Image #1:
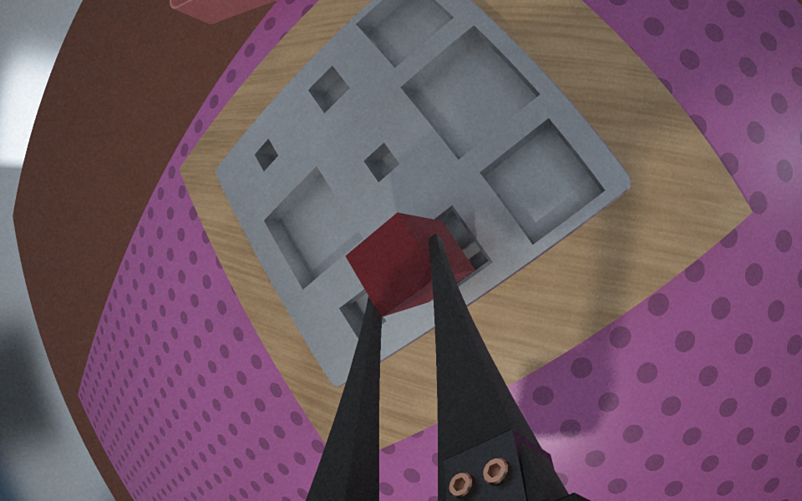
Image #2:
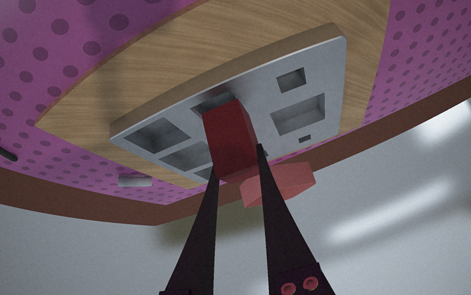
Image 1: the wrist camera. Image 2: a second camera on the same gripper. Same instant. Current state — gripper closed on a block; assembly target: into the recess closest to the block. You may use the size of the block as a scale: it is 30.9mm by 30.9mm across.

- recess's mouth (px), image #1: (445, 253)
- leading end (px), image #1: (435, 261)
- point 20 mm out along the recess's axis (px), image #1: (433, 256)
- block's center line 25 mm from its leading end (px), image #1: (416, 263)
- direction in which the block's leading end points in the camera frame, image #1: [0.44, 0.00, 0.90]
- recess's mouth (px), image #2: (219, 110)
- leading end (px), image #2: (226, 113)
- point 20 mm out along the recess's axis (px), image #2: (224, 130)
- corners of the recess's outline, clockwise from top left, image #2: (192, 108), (230, 91), (244, 111), (210, 125)
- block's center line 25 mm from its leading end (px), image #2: (234, 141)
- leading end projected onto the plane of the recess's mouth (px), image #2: (224, 107)
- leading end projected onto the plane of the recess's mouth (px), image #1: (439, 260)

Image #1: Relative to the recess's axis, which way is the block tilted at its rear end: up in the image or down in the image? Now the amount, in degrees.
3.9° up

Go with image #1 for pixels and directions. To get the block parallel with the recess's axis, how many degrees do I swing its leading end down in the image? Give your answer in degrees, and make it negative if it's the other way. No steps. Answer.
-3.9

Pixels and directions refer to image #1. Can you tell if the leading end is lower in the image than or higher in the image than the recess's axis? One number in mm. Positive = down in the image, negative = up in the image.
3.1

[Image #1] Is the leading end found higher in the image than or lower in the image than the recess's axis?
lower

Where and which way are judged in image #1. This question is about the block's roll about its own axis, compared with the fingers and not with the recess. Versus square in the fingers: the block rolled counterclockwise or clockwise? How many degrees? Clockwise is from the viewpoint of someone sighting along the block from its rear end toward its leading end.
0.0°

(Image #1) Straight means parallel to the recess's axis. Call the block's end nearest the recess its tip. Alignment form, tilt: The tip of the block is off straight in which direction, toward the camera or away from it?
The tip is off straight by 1.6° toward the camera.

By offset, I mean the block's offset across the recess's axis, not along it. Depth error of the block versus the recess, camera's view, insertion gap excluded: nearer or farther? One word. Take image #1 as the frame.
farther

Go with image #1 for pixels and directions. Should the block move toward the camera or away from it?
toward
